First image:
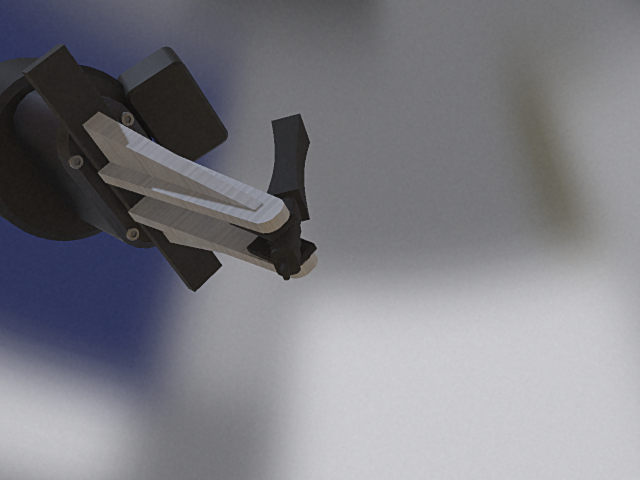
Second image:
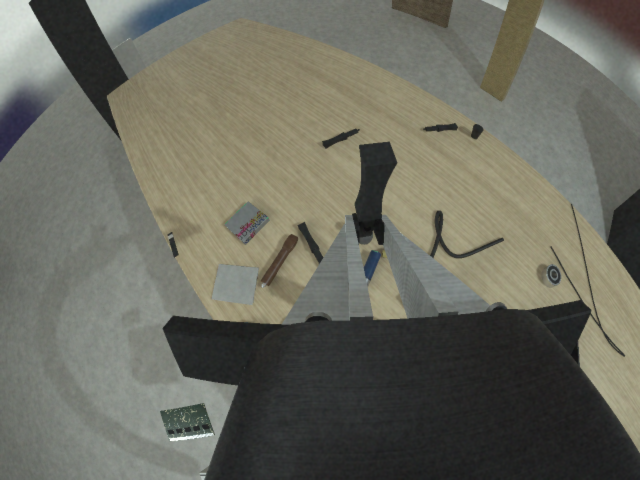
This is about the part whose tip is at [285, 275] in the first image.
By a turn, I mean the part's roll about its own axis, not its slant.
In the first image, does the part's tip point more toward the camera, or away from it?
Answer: Toward
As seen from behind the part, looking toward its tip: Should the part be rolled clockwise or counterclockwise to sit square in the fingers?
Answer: Clockwise
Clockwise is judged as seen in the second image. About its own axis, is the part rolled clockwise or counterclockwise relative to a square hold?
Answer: Counterclockwise
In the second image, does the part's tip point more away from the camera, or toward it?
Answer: Away
